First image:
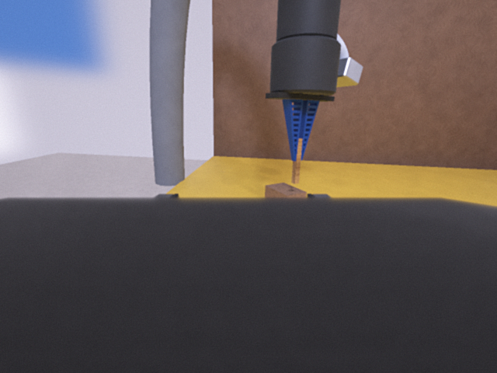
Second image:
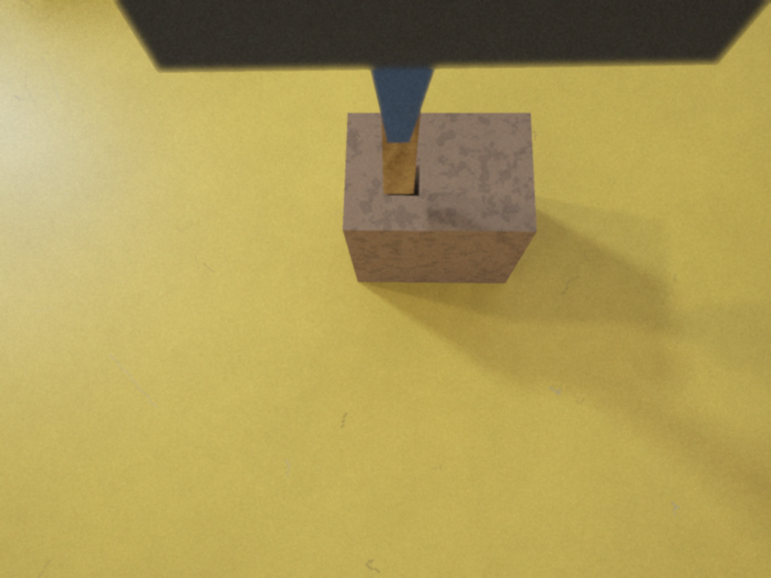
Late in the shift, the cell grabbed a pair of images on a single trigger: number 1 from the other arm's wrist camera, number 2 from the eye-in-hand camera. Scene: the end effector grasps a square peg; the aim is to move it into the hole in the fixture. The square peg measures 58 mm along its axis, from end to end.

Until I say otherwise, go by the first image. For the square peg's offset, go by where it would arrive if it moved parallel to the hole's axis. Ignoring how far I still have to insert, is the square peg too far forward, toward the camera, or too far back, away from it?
It's too far back.
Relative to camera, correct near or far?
Near
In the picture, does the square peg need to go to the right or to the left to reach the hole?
It needs to go to the left.
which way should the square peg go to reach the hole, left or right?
left
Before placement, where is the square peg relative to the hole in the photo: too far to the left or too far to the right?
It's too far to the right.
